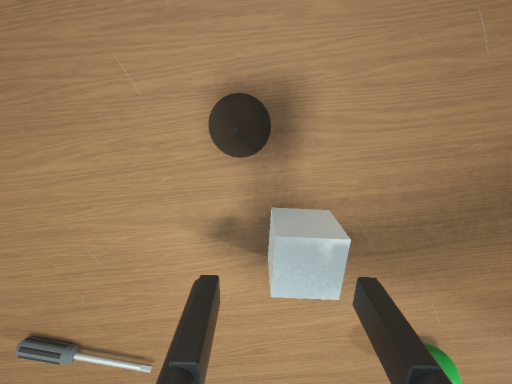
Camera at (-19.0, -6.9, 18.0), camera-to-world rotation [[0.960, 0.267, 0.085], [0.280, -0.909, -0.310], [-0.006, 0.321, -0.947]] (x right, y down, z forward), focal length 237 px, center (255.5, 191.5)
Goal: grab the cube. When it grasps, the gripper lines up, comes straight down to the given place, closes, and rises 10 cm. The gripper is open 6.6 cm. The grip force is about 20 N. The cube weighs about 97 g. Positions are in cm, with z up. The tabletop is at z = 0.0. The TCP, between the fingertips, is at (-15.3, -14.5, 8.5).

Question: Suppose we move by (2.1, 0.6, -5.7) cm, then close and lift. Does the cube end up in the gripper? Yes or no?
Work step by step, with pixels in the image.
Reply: Open fingertips: (261, 233) and (353, 235)
Their height above the table: 2.8 cm
Way in: clear.
The fingers overlap it by 1.9 cm from their tips.
Width at the pads: 4.7 cm
Once gripped, the pads press on it head-on.
Weight: about 97 g
Center of mass: (302, 249), 1.6 cm horizontally from the middle of where it's gripped
The pads can hold that.
Answer: Yes

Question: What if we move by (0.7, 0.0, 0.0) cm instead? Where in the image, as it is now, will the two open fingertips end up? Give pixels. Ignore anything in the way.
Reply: (234, 293) and (368, 295)

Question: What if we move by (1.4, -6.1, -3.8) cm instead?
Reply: (227, 322) and (318, 323)

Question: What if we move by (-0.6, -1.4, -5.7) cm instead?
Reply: (219, 247) and (309, 248)

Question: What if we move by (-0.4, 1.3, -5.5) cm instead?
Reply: (230, 216) and (326, 218)
